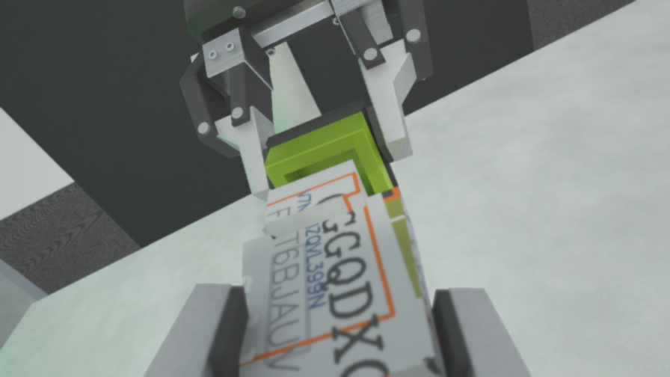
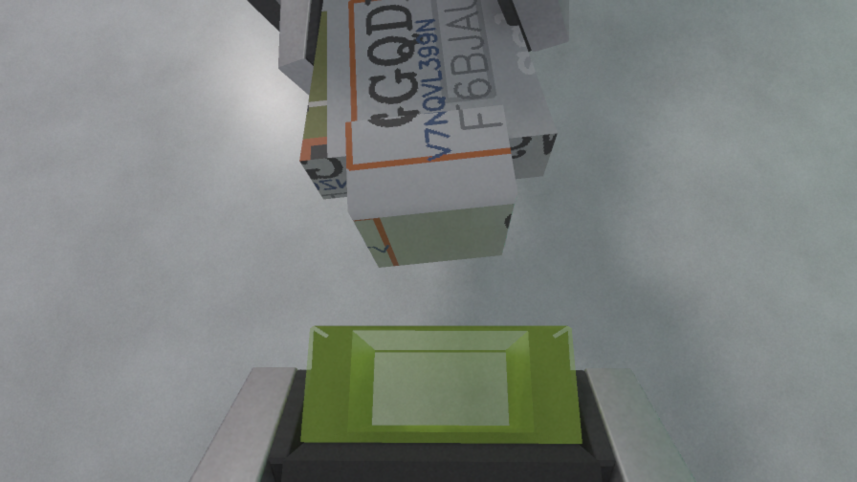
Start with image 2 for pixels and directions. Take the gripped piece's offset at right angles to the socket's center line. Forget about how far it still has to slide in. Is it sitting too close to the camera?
Yes
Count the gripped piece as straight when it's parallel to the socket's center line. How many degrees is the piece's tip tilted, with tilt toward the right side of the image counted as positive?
5°
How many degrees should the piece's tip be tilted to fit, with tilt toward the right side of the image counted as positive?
-5°
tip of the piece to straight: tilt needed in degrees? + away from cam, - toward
+2°
